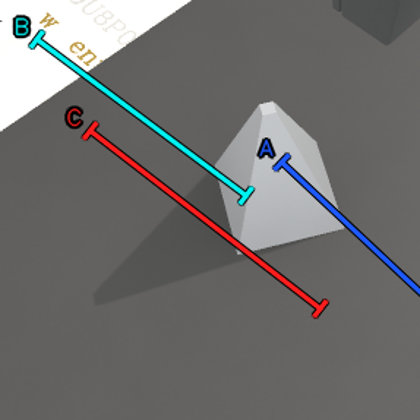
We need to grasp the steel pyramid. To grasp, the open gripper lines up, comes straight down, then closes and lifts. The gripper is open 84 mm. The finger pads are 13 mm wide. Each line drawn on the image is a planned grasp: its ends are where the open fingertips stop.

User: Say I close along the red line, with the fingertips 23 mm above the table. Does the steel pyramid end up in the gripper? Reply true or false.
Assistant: false
